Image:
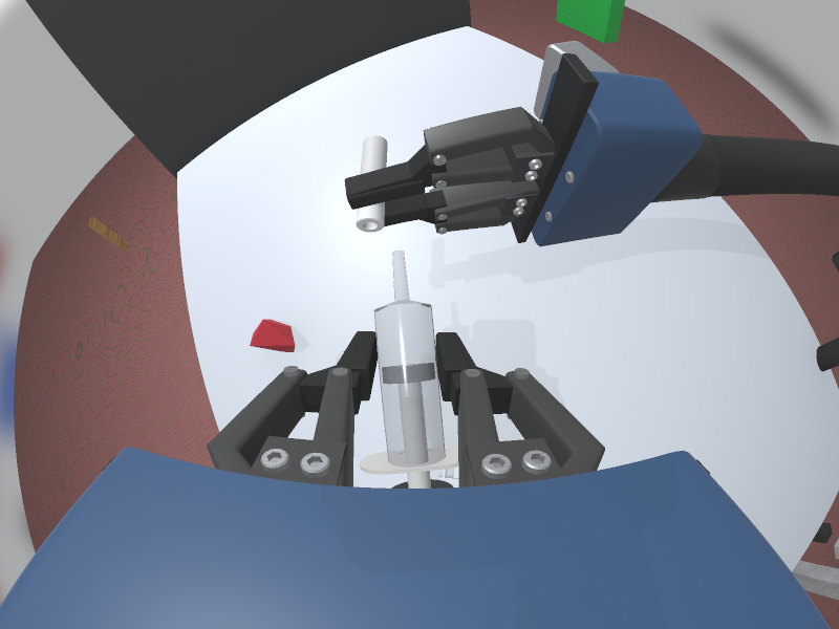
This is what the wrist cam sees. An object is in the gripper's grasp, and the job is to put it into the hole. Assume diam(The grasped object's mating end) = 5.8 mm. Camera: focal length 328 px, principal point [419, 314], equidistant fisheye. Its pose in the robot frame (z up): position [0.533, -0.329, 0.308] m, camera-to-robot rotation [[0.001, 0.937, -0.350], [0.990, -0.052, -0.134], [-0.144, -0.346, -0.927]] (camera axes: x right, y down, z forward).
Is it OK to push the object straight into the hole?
No. Tilt the object's rear end 5° left and 7° closer to the camera, pivoting on its tip. Shift the object 12 mm left and 4 mm farther from the camera. Then push it straight in.
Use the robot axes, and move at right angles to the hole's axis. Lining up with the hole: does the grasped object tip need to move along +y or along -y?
-y
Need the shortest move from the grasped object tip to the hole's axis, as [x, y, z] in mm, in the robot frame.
[-0.1, -12.7, -1.2]
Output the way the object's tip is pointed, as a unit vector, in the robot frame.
[-0.97, -0.06, 0.24]
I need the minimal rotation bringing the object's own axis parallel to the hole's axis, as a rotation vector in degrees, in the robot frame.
[0, -8, -3]
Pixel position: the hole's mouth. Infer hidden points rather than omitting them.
[370, 225]
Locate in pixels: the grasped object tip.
[398, 251]
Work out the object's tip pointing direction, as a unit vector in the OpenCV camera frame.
[-0.09, -0.99, 0.12]
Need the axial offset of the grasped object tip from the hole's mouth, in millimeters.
14
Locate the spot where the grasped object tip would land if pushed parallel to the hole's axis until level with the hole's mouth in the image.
[398, 221]
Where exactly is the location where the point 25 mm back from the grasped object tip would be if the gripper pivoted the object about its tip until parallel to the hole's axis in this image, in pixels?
[397, 311]
